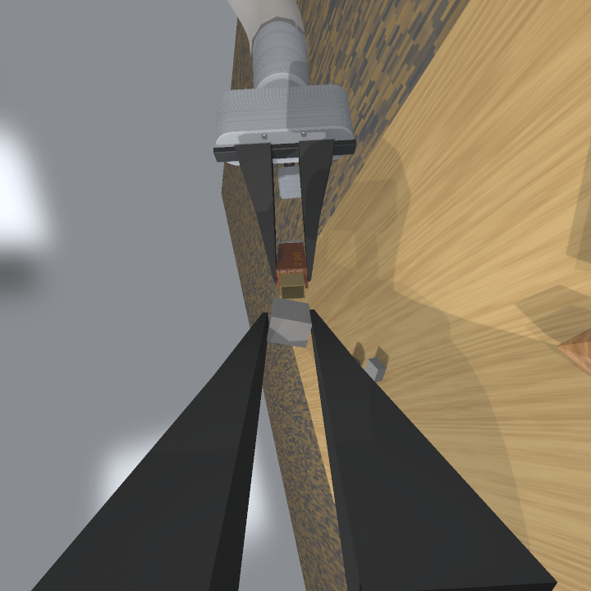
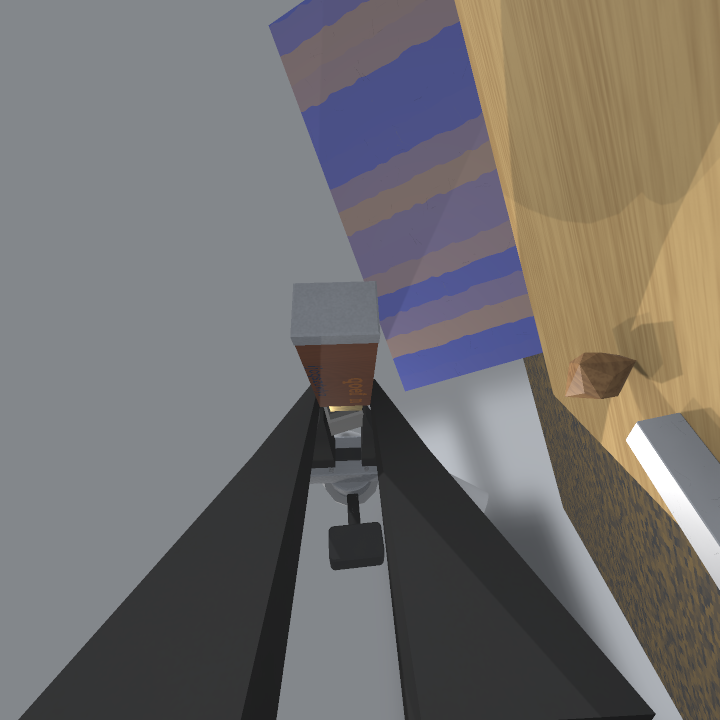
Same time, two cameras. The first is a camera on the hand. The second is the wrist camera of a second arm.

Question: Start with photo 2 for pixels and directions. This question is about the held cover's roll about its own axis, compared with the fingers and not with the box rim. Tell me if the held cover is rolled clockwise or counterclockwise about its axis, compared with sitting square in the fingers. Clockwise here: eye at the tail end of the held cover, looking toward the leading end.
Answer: Clockwise

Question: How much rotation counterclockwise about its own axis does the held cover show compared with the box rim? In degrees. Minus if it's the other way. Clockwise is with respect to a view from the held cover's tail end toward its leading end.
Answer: -15

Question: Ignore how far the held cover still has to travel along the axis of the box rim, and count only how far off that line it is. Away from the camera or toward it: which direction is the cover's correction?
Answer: Toward the camera.

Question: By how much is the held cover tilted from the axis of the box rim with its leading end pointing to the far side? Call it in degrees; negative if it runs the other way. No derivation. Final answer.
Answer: 5

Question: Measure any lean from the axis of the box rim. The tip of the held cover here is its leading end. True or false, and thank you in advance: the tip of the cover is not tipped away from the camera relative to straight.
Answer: False

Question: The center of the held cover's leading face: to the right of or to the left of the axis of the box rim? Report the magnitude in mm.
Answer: 2.7 mm left

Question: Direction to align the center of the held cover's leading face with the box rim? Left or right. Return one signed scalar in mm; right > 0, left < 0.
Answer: 2.7

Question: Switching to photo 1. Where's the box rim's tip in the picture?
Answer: (292, 292)

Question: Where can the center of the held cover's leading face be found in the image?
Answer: (289, 311)

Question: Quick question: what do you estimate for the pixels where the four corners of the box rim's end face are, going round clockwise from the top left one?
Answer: (279, 286), (304, 284), (305, 298), (281, 299)

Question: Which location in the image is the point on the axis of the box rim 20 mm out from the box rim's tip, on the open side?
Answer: (293, 306)

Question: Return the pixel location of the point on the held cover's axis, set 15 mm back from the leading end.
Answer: (289, 322)

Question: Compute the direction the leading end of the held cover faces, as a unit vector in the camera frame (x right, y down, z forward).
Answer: [-0.02, -0.39, 0.92]

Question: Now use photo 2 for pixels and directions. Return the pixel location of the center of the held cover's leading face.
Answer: (342, 406)

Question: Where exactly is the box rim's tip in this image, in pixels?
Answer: (346, 401)

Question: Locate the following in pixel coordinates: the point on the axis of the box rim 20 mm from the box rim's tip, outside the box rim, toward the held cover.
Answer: (347, 410)

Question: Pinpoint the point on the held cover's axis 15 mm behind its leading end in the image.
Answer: (343, 414)

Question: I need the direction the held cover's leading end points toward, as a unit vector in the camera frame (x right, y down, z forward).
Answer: [0.00, -0.49, -0.87]

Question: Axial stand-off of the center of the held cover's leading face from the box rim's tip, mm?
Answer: 20.6 mm

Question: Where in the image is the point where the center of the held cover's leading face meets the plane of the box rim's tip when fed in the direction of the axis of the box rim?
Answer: (340, 397)

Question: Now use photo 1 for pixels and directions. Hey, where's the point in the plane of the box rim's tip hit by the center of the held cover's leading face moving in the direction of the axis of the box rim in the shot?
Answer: (288, 295)
